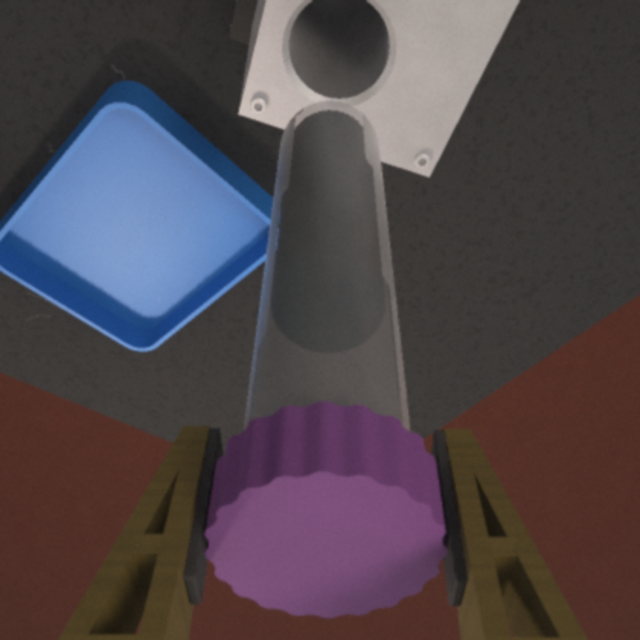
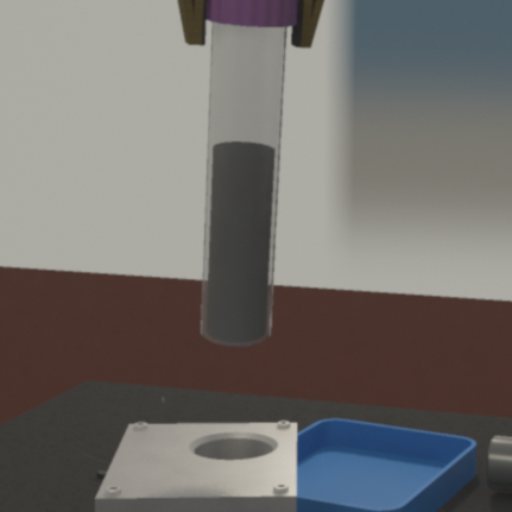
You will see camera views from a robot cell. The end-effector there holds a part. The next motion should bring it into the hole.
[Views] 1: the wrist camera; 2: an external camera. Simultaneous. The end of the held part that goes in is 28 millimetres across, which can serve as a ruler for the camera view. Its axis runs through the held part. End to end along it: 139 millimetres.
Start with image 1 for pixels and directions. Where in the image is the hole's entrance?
(339, 51)
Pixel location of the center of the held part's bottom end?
(329, 151)
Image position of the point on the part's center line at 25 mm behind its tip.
(329, 192)
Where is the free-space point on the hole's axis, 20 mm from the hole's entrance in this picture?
(339, 84)
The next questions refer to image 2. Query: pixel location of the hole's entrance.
(233, 445)
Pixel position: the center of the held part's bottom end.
(235, 334)
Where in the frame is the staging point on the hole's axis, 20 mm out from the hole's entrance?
(233, 397)
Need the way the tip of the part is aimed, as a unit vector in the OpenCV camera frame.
[-0.08, 0.96, 0.27]
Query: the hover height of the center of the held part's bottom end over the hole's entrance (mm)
44
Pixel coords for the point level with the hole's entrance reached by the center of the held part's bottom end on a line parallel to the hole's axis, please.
(235, 439)
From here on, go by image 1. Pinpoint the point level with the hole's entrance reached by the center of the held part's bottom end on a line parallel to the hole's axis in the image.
(330, 73)
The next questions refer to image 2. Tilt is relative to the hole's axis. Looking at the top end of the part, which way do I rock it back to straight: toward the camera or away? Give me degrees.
Away from the camera, 8°
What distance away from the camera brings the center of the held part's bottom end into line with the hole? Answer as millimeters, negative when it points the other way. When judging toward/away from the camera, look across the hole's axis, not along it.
-7
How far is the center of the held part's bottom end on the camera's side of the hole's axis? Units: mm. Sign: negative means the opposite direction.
-7
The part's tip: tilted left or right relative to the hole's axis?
Left
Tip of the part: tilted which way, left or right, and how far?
2° to the left
